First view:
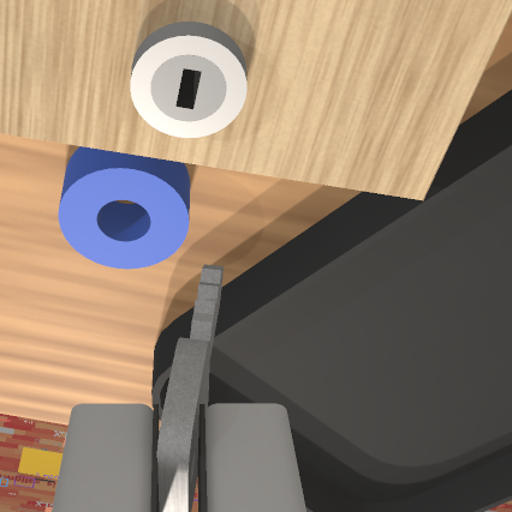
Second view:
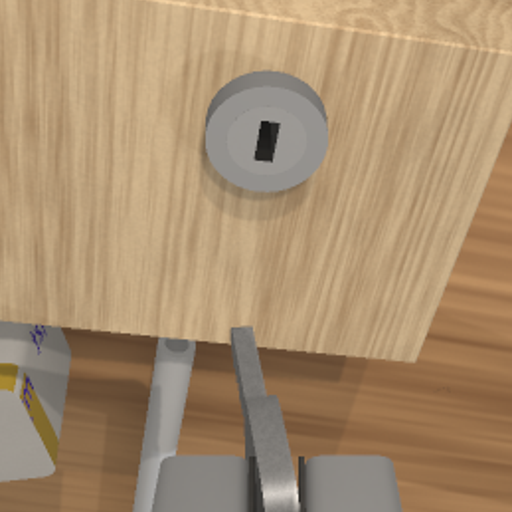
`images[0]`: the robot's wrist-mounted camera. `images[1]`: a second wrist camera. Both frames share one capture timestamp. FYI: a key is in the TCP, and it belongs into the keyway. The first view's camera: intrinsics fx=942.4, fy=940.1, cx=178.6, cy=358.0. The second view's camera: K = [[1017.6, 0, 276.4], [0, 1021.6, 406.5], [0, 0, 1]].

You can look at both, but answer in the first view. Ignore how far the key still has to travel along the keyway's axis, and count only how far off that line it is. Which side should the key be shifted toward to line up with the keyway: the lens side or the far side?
the lens side
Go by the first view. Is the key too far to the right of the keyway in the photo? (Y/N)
Y
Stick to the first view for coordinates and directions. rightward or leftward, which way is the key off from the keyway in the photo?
rightward
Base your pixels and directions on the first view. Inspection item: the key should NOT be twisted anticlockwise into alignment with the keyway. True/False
True
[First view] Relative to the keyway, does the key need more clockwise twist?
Yes.
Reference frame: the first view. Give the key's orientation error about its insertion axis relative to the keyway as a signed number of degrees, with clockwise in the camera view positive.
-10°
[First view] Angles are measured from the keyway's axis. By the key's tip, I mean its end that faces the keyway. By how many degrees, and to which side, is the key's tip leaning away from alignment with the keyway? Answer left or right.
7 degrees, right
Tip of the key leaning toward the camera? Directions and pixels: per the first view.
Yes
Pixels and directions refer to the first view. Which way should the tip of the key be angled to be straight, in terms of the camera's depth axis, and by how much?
Away from the camera, 3°
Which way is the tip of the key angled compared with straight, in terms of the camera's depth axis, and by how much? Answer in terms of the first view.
Toward the camera, 3°
